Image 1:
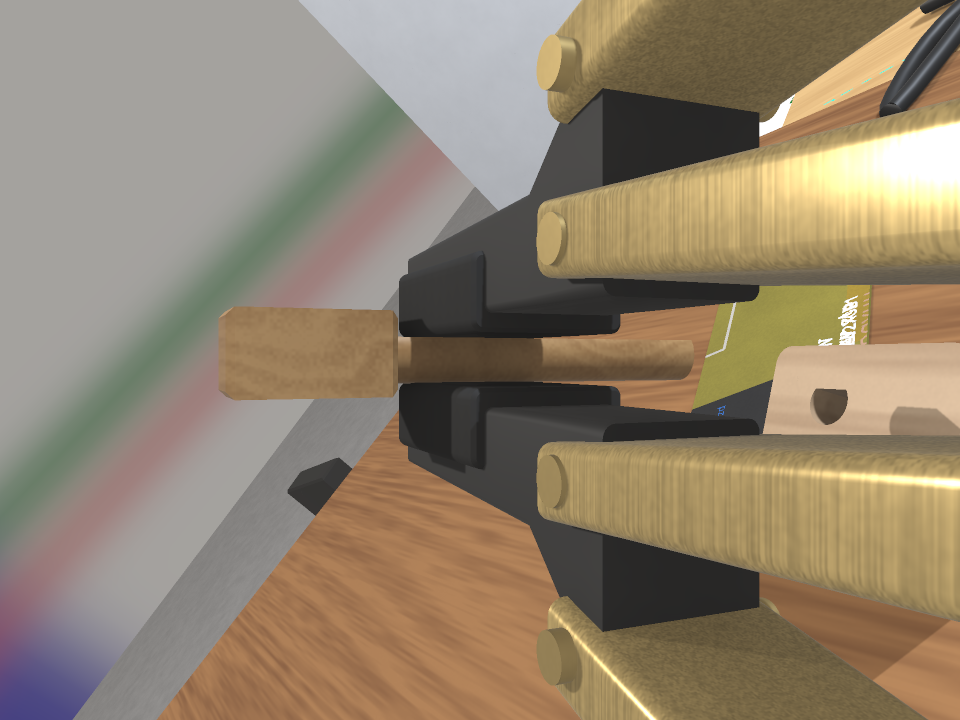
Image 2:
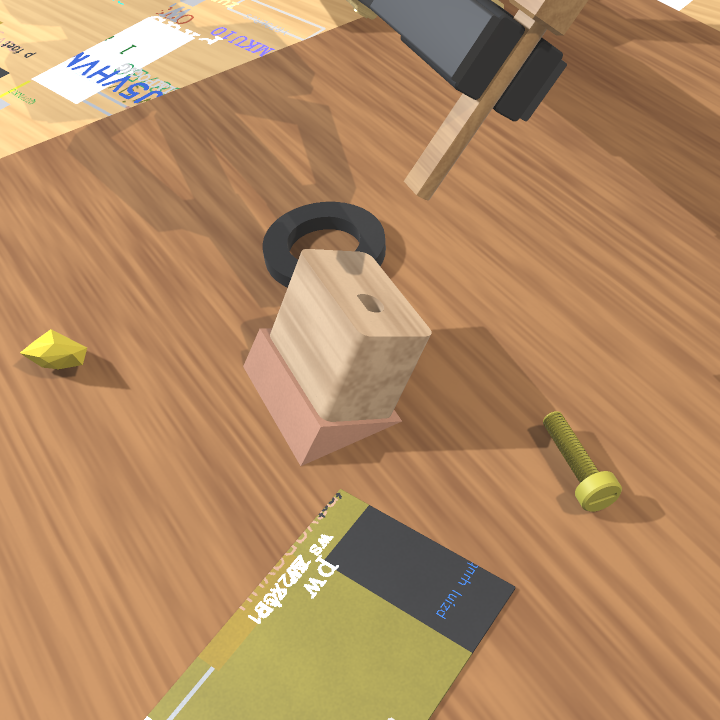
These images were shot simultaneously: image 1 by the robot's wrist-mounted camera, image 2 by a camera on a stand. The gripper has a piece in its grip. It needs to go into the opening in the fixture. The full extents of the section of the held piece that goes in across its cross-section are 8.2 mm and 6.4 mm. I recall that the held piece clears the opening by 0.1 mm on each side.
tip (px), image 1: [678, 355]
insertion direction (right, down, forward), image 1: [0.89, 0.24, 0.38]
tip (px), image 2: [416, 190]
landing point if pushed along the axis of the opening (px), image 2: [367, 300]

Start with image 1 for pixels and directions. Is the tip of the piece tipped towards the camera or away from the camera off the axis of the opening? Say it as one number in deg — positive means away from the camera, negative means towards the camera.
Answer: 3

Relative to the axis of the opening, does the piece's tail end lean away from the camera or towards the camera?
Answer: towards

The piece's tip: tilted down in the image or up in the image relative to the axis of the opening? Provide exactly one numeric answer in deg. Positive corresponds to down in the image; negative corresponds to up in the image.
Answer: -14

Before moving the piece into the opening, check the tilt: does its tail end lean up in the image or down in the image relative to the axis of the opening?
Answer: down

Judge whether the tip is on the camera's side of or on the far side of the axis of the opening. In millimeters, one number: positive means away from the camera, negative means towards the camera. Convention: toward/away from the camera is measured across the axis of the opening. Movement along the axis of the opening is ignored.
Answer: -1.0

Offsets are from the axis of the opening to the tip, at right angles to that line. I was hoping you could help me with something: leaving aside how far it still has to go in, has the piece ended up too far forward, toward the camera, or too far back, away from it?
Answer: forward
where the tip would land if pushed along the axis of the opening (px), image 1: [832, 402]
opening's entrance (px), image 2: [369, 303]

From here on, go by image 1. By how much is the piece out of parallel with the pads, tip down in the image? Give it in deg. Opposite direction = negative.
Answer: 0
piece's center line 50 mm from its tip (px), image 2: [535, 15]
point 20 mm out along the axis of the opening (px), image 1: [743, 376]
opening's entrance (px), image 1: [828, 402]

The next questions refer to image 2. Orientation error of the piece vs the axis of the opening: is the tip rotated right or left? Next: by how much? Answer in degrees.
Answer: left, 10 degrees

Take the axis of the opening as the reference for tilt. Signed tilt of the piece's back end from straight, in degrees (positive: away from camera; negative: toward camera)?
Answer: +9°

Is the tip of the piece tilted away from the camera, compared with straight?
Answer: No

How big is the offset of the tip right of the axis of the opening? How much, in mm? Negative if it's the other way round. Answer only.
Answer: -0.7

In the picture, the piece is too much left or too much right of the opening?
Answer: Too much left
